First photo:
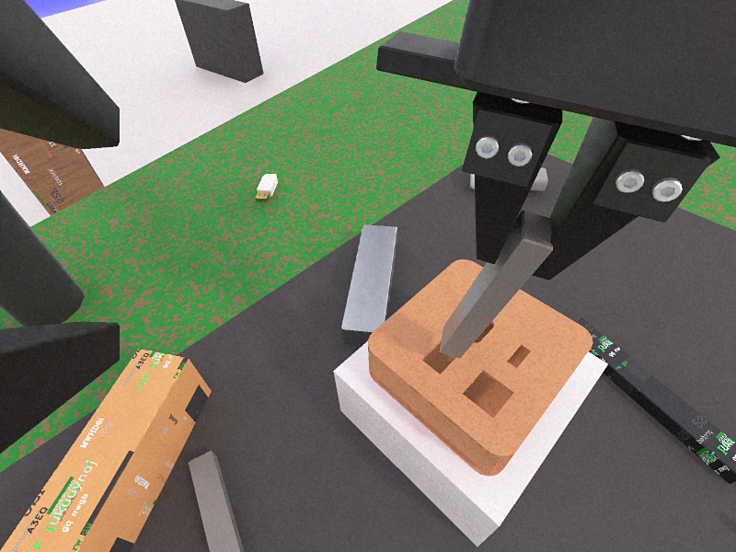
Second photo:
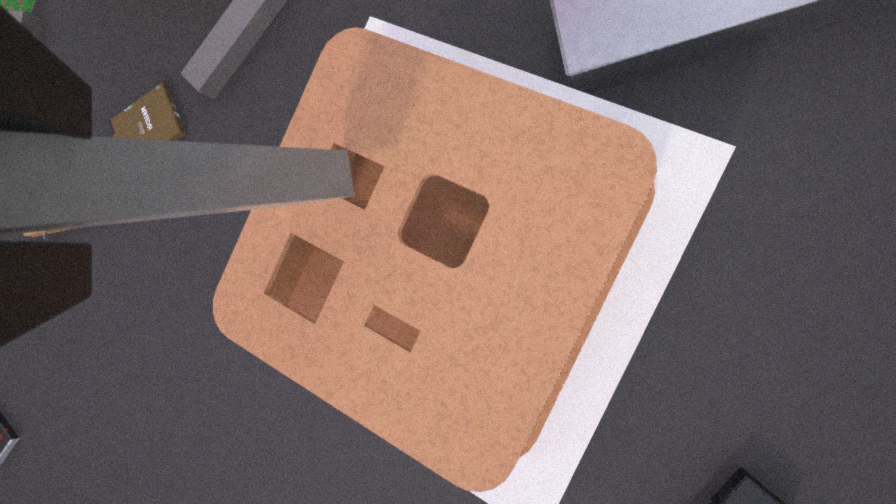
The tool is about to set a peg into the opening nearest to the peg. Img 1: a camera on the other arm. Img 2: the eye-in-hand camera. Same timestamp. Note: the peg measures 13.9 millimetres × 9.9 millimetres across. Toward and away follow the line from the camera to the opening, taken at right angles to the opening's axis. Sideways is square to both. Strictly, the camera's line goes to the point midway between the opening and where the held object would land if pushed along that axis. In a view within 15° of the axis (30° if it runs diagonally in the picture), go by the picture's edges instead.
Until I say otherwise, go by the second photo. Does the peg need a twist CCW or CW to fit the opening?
It needs a 31° twist CW.
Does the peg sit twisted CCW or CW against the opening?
It sits twisted 31° CCW.
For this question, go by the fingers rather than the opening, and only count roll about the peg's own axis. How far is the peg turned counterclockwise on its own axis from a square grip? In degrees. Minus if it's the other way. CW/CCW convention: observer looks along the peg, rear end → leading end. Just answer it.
6
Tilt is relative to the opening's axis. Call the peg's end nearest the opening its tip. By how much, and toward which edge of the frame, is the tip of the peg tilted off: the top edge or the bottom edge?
12° toward the top edge
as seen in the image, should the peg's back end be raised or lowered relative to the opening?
it should be raised.
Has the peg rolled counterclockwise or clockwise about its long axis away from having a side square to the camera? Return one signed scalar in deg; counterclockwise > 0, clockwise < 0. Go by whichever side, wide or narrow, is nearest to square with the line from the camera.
7
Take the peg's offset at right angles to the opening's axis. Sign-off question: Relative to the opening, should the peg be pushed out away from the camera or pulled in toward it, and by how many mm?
Out away from the camera, 2.2 mm
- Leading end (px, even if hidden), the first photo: [450, 342]
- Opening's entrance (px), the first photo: [440, 356]
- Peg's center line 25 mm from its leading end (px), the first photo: [470, 316]
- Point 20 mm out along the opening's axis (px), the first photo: [445, 334]
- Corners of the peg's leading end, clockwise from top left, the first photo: [443, 328], [461, 334], [458, 357], [440, 352]
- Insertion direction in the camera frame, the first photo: [0.03, 0.67, 0.75]
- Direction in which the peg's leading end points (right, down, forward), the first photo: [-0.17, 0.58, 0.80]
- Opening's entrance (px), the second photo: [348, 175]
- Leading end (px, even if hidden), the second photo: [325, 178]
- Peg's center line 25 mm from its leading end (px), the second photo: [249, 180]
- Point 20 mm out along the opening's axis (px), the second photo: [302, 155]
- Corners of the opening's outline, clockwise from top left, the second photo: [333, 142], [384, 166], [364, 210], [314, 185]
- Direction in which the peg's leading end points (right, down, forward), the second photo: [0.35, -0.14, 0.93]
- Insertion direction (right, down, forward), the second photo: [0.32, 0.09, 0.94]
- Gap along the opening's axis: 12.6 mm
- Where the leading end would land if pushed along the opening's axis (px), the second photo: [352, 189]
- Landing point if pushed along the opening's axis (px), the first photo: [447, 356]
